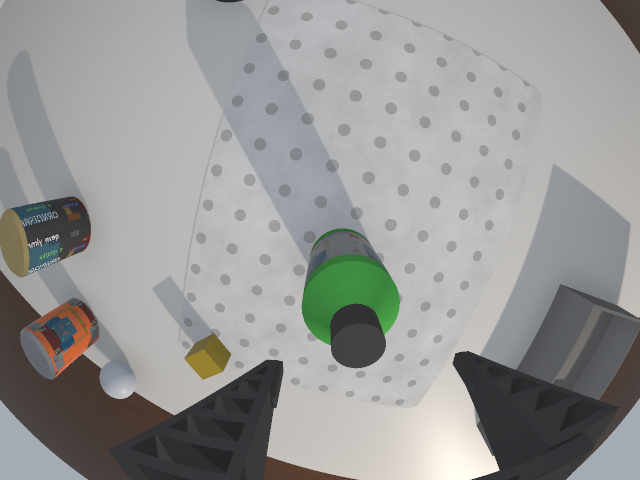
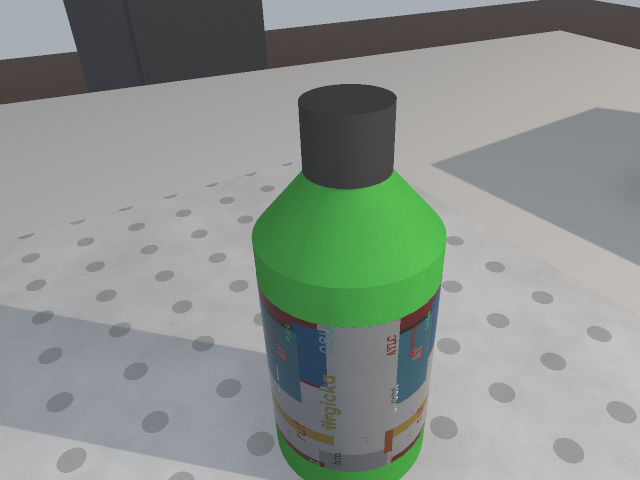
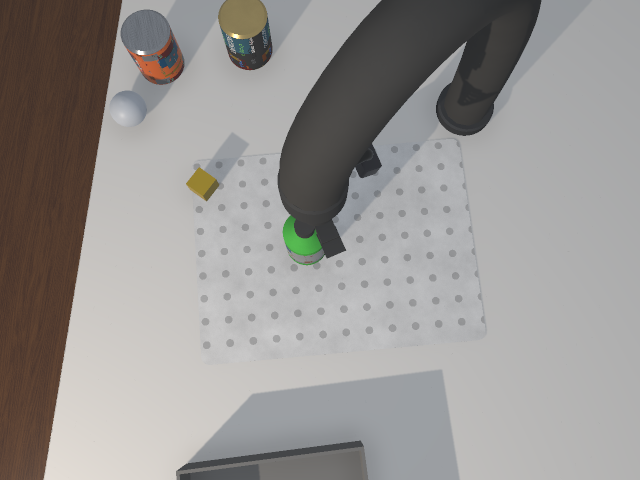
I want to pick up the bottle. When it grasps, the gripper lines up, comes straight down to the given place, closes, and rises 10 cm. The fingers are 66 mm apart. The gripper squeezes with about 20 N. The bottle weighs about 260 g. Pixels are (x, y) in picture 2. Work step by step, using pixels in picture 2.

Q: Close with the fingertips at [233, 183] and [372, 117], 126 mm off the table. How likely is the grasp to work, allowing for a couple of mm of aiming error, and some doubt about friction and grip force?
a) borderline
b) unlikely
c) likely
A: Way in: clear.
The fingers overlap it by 19 mm from their tips.
They meet a corner or a slope.
That's too steep for friction to hold.
Answer: b
